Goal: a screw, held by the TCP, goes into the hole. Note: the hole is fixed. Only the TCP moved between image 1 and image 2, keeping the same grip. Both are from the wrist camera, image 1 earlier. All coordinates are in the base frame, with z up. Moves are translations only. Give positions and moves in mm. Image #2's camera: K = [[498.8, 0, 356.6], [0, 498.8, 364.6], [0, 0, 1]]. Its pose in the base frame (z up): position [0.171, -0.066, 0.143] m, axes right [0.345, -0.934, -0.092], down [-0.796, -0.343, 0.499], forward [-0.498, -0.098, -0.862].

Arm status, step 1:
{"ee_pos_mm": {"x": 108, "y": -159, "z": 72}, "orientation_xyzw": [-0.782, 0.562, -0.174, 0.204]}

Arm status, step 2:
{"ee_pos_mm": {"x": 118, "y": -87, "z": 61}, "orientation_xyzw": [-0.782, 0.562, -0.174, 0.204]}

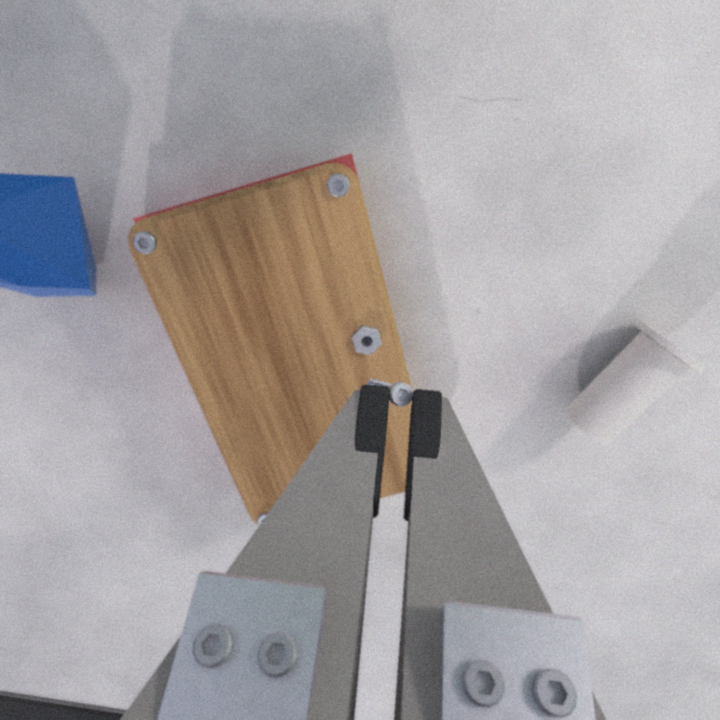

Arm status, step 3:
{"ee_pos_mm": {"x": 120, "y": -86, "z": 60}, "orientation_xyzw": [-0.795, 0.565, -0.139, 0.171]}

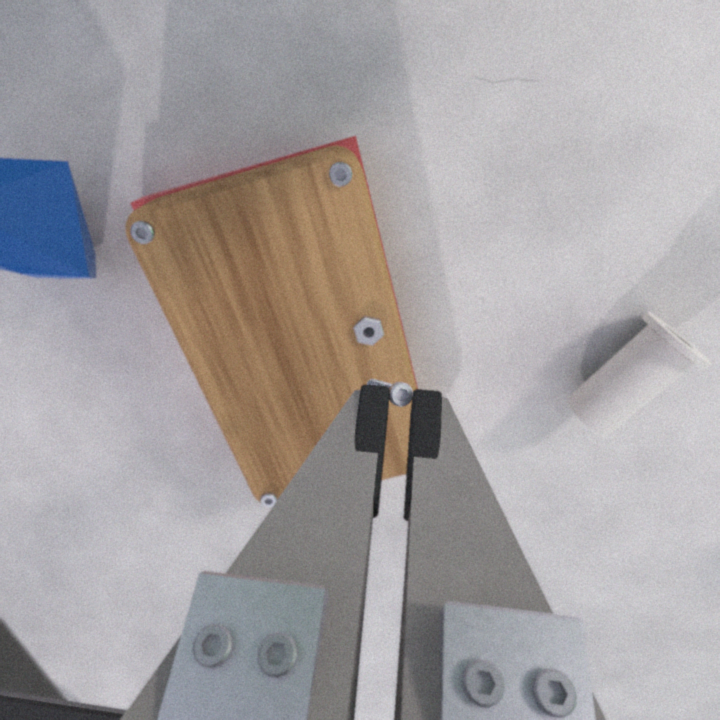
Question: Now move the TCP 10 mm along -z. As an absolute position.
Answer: {"x": 120, "y": -86, "z": 50}

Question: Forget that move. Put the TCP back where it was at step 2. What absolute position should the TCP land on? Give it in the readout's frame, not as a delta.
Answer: {"x": 118, "y": -87, "z": 61}
